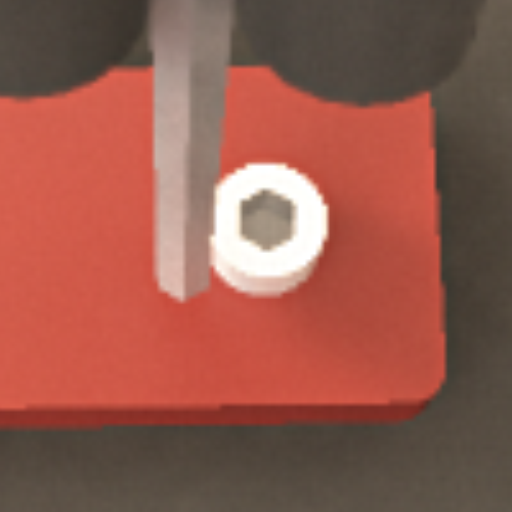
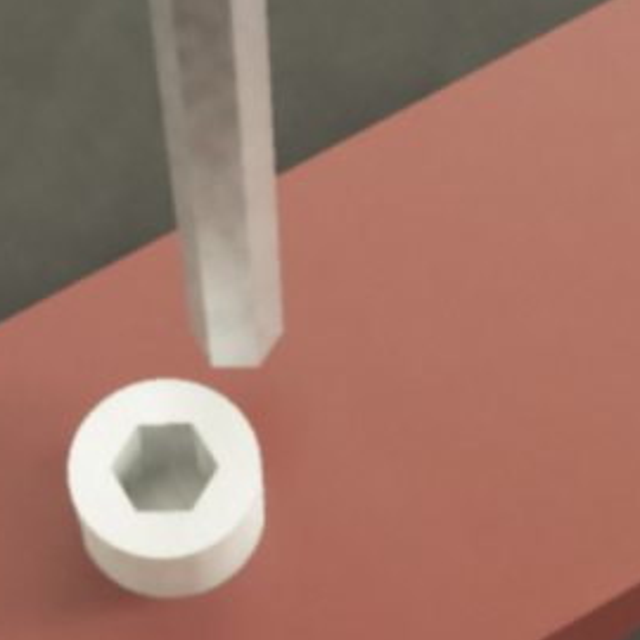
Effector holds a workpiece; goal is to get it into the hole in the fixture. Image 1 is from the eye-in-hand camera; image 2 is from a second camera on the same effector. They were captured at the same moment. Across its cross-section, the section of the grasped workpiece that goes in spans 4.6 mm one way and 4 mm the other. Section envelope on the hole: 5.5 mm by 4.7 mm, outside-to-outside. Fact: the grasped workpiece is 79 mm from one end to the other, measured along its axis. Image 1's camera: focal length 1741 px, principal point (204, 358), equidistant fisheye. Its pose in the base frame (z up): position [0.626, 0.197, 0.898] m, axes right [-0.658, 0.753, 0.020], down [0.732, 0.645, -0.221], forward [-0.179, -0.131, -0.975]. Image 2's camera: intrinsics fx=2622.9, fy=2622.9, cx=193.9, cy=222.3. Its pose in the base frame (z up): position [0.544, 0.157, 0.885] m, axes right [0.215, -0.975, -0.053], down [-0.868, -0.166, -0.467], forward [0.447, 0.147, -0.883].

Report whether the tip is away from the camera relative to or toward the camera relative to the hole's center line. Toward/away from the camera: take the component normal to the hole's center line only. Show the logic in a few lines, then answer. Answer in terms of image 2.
Image 2: tip at (236, 332), hole at (164, 467)
Image 1: tip at (183, 274), hole at (267, 219)
Let g be the gap along the axis, d the offset away from image 2's camera, and s the offset to the right in image 2
s ≈ 4.4 mm
In image 2 it looks 6.0 mm out along the axis: 0.39 g + 0.92 d - 0.04 s = 6.0
In image 1 it looks -5.3 mm out along the axis: 0.3 g - 0.93 d + 0.19 s = -5.3
Solving: g = 0.2 mm, d = 6.6 mm
Final answer: Away

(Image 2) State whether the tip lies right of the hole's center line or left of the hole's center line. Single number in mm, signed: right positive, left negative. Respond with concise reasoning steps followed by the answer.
Tip at (236, 332), hole at (164, 467)
Gap along the axis ≈ 0.1 mm
Pushed straight in, it lands at (236, 333)
Its miss has a component of 88.5 px right
Scale that way ≈ 20.26 px/mm
Offset = 88.5 / 20.26 = 4.4 mm
Final answer: 4.4
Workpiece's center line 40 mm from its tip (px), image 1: (189, 82)
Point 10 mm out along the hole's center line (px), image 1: (274, 179)
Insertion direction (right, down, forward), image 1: [-0.02, 0.22, 0.98]
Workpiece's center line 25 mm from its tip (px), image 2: (213, 73)
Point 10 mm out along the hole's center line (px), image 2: (150, 382)
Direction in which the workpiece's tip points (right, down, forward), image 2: [0.05, 0.47, 0.88]
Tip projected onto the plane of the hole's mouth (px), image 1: (183, 274)

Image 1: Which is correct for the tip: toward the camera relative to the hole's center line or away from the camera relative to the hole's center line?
Toward
